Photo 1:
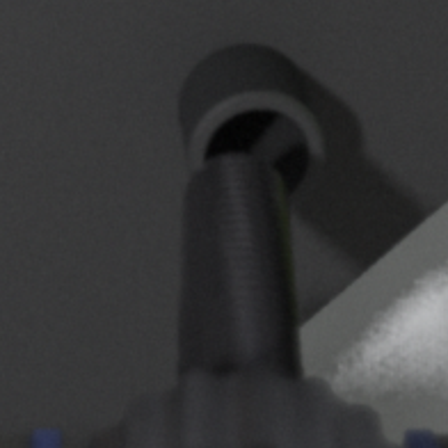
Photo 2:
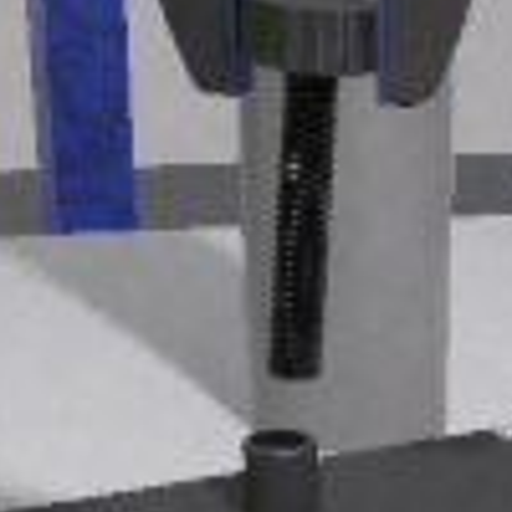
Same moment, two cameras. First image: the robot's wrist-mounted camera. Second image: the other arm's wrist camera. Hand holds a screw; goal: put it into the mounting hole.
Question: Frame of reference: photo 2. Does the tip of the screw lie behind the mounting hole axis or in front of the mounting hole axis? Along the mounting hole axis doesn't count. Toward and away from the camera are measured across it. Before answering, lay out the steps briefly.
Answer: Photo 2: tip at (293,374), mounting hole at (279,440)
Photo 1: tip at (235,200), mounting hole at (256,159)
Let g be the gap along the axis, d the offset away from photo 2's camera, and s the offset to the right in photo 2
s ≈ 2.2 mm
In photo 2 it looks 9.2 mm out along the axis: 0.95 g + 0.31 d = 9.2
In photo 1 it looks 2.5 mm out along the axis: 0.42 g + 0.91 d + 0.05 s = 2.5
Solving: g = 10.4 mm, d = -2.2 mm
So: In front

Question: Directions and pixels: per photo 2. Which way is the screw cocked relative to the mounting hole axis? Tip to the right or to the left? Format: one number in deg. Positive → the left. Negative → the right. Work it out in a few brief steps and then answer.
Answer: Tip at (293,374)
30 mm back along its center line: (306,161)
If it were straight, that would be at (289,158)
The difference has a component of 16.4 px to the right
At about 7.44 px/mm, that's 16.4 / 7.44 = 2.2 mm
Its back end leans asin(2.2 / 30) = 4° that way, so its tip points to the left
So: 4

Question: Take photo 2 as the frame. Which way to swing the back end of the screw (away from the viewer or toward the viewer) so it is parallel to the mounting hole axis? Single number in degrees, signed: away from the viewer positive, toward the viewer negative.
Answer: 3

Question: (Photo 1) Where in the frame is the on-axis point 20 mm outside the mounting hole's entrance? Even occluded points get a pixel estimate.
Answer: (286,273)

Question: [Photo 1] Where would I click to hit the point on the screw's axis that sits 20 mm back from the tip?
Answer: (238,324)

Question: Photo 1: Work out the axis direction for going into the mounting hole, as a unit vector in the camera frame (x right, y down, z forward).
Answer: [0.00, -0.57, 0.82]

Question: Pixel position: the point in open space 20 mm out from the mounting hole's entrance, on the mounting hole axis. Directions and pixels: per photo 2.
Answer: (276,303)

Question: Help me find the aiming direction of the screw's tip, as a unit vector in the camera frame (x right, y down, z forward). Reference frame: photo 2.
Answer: [-0.09, 0.89, 0.45]

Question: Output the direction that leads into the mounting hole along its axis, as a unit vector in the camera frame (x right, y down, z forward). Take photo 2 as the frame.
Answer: [-0.02, 0.91, 0.42]

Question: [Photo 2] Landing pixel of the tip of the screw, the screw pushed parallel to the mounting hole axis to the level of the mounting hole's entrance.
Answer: (295,444)

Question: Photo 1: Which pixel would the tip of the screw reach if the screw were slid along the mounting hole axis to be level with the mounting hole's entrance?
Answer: (222,144)

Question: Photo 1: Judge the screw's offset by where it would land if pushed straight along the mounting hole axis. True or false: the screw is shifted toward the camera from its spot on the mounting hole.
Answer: True

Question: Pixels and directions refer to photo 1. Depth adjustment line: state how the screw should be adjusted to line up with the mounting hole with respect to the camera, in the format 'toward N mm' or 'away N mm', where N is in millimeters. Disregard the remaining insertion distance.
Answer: away 2.0 mm
